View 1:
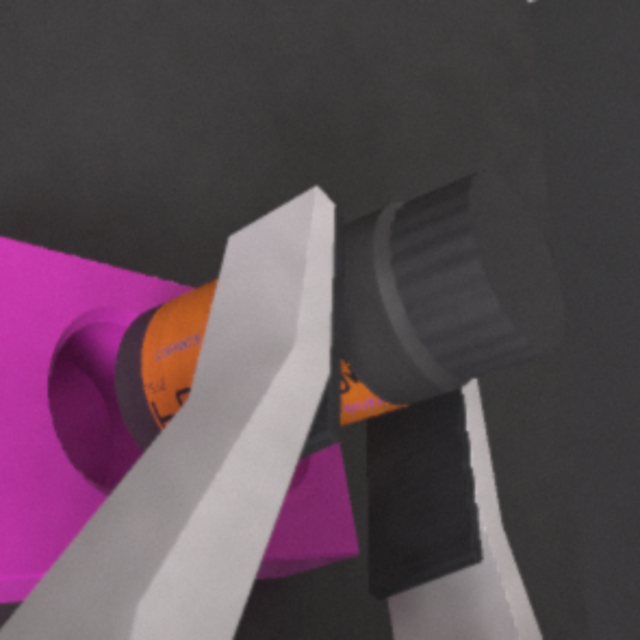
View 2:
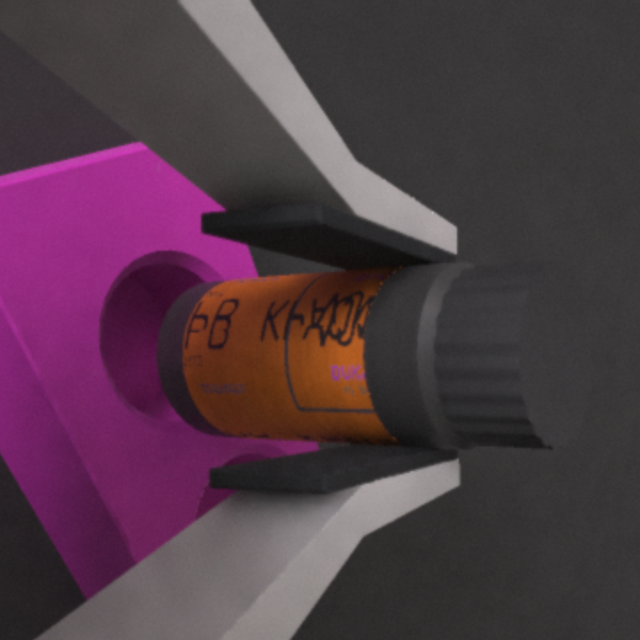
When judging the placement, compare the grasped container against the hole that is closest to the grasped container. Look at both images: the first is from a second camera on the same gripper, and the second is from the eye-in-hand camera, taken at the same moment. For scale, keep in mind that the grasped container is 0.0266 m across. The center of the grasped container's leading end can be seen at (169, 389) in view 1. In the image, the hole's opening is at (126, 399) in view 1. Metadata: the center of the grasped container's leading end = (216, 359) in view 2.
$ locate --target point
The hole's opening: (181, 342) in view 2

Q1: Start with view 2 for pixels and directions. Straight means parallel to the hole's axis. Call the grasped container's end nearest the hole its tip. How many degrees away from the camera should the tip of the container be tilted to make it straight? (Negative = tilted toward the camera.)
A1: -3°
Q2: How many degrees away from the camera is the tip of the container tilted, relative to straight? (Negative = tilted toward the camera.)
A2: 3°
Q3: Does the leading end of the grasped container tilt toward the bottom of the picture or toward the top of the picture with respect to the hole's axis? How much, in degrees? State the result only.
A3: 0°
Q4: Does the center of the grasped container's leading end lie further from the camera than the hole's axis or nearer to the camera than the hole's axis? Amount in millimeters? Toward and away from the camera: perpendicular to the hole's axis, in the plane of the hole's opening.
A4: 1.4 mm further
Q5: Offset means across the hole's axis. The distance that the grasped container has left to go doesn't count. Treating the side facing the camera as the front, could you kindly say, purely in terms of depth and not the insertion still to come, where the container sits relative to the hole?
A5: Behind it
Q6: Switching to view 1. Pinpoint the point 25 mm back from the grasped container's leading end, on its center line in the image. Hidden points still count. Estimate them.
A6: (286, 345)
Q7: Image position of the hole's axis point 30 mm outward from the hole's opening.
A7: (267, 339)
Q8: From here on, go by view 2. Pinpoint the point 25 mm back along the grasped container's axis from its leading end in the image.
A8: (328, 358)
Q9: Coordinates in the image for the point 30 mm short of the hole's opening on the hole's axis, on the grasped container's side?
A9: (320, 339)
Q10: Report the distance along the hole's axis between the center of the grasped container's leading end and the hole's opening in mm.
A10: 6.4 mm
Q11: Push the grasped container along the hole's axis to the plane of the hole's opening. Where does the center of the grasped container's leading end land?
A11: (189, 360)
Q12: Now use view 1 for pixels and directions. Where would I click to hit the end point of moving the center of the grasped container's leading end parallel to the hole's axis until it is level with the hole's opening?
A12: (142, 401)
